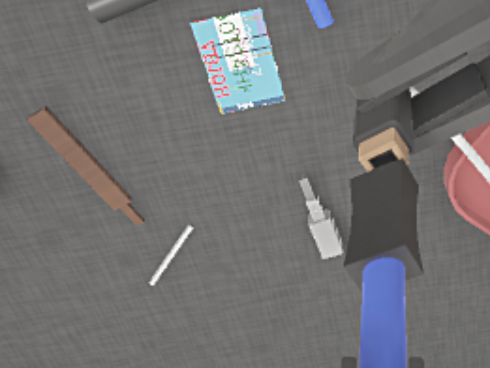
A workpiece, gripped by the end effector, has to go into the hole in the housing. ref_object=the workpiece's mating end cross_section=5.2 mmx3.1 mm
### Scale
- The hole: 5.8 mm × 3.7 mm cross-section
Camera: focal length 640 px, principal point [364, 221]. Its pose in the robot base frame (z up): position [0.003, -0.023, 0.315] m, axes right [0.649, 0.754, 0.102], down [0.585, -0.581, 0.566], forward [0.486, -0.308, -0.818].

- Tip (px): [384, 170]
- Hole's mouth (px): [383, 160]
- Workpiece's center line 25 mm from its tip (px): [383, 244]
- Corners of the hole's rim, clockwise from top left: [368, 160], [390, 149], [398, 161], [376, 171]
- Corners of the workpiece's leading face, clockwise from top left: [371, 169], [391, 161], [397, 170], [377, 178]
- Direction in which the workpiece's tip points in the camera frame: [0.03, -0.66, 0.75]
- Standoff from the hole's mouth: 2 mm
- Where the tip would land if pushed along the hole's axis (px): [384, 165]
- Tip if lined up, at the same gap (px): [383, 165]
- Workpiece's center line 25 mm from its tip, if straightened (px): [385, 243]
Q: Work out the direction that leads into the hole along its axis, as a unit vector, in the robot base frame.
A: [0.00, 0.16, -0.99]
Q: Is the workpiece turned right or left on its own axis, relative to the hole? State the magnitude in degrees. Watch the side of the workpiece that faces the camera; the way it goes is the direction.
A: 4.0° right
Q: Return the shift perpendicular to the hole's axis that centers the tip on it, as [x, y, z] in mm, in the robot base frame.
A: [-1.1, 0.6, 0.1]
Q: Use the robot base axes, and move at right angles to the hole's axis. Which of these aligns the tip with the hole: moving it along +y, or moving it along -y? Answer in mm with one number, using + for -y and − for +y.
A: -1
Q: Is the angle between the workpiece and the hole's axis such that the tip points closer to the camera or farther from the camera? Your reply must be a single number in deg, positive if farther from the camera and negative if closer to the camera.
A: -0.3
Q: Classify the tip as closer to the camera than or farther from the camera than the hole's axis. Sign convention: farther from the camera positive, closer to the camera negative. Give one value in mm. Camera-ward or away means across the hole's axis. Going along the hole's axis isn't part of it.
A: 1
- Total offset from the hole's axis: 1 mm
